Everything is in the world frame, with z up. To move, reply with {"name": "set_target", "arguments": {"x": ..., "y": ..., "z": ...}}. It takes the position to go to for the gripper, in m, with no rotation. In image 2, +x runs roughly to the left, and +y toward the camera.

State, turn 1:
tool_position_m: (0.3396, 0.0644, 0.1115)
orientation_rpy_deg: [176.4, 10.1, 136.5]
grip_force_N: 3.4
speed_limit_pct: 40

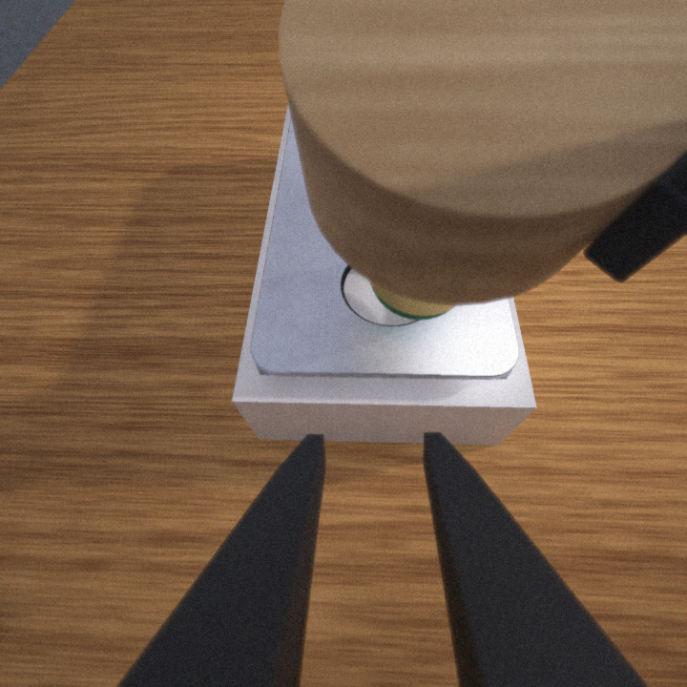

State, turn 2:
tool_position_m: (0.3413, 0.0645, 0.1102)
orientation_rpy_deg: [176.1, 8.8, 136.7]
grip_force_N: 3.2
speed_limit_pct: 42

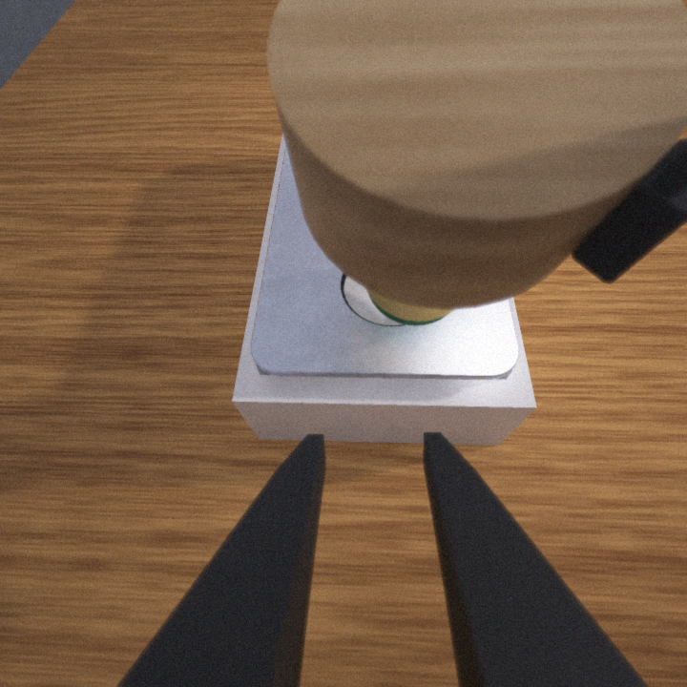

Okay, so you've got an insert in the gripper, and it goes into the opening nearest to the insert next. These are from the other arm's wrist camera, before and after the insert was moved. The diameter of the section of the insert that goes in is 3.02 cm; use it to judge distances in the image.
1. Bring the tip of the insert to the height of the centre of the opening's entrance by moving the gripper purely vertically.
{"name": "set_target", "arguments": {"x": 0.3413, "y": 0.0645, "z": 0.1068}}
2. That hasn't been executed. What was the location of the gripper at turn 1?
(0.3396, 0.0644, 0.1115)
